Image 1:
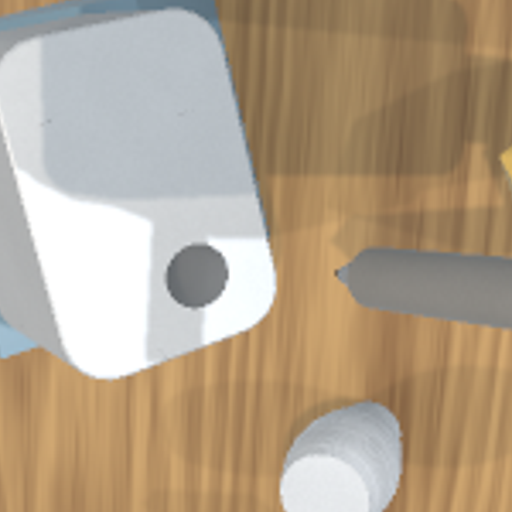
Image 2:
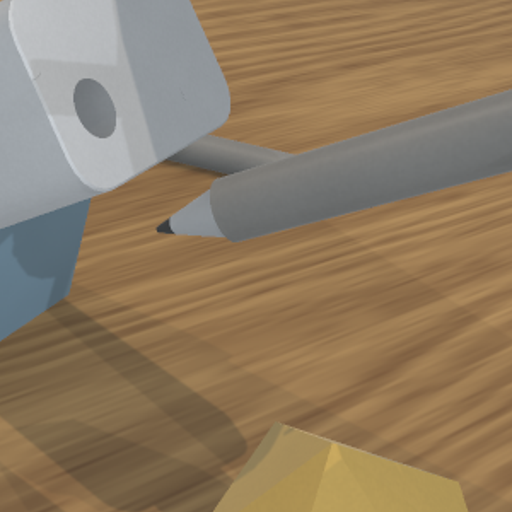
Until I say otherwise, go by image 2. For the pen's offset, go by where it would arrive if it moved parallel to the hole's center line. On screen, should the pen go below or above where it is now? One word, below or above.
above
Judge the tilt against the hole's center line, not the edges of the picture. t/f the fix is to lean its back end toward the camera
true
